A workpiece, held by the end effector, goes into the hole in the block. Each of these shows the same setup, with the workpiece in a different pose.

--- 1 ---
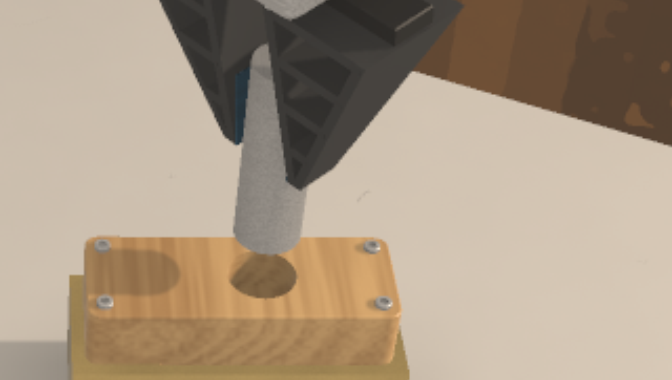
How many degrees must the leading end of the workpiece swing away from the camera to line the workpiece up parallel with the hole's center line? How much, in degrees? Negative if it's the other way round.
0
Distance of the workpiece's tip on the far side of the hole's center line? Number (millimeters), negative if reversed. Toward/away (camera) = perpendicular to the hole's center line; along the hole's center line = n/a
0
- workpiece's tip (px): [267, 231]
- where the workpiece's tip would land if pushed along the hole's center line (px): [261, 274]
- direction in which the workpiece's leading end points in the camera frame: [-0.04, 0.75, 0.66]

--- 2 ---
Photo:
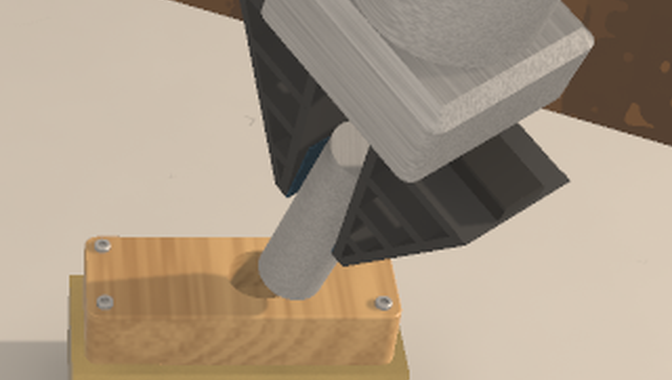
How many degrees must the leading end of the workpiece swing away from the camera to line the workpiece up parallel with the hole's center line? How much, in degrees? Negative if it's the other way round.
-13
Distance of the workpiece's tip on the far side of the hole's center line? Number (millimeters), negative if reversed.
-9
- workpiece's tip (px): [290, 271]
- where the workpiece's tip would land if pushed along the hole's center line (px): [287, 296]
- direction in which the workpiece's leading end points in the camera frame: [-0.24, 0.54, 0.80]

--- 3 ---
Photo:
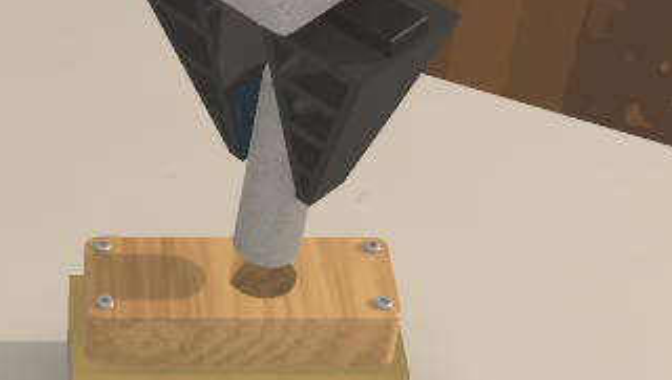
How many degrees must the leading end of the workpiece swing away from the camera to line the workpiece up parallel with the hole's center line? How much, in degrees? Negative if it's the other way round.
0
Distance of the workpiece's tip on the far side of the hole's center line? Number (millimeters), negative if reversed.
-2
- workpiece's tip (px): [266, 244]
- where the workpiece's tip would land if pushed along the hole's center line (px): [262, 278]
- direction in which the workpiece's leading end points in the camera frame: [-0.09, 0.74, 0.66]

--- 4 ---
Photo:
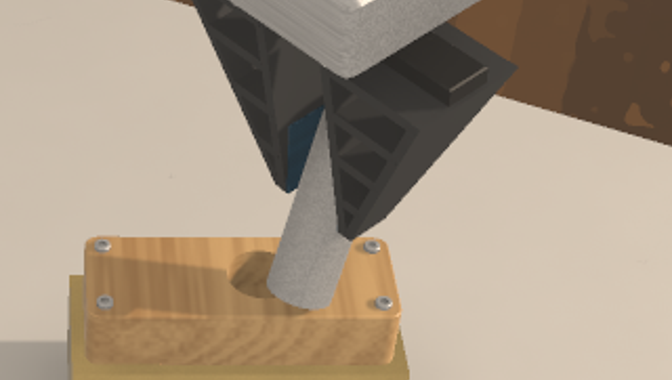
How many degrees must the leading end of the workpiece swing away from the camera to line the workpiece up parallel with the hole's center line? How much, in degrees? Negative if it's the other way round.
16
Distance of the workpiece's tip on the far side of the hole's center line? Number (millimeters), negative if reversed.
-9
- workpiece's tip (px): [298, 291]
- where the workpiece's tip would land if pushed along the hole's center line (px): [297, 299]
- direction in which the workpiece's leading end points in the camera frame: [-0.25, 0.86, 0.44]

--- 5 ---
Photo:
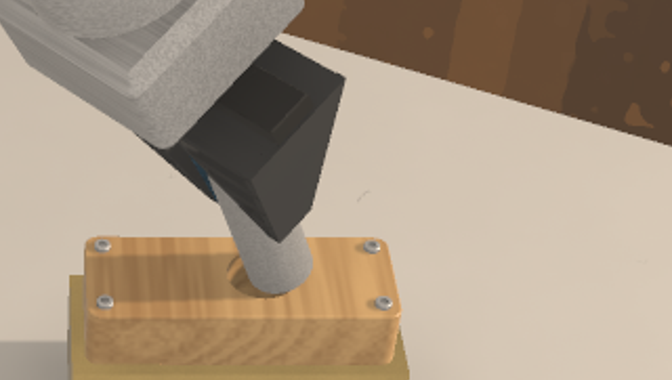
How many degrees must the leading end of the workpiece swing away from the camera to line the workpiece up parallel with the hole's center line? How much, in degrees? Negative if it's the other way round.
-12
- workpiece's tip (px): [280, 266]
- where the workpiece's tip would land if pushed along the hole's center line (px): [279, 275]
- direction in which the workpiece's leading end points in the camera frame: [0.30, 0.62, 0.73]

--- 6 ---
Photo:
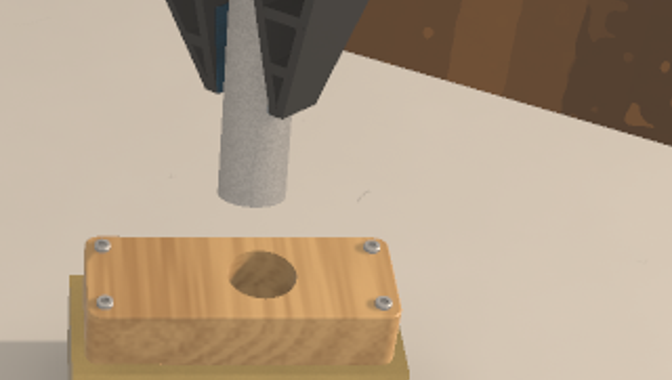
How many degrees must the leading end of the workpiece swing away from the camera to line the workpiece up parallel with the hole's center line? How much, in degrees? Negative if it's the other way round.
17
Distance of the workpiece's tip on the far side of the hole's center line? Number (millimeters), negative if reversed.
4
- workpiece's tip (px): [251, 194]
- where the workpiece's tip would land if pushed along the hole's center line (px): [243, 264]
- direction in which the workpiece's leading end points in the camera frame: [-0.03, 0.92, 0.40]
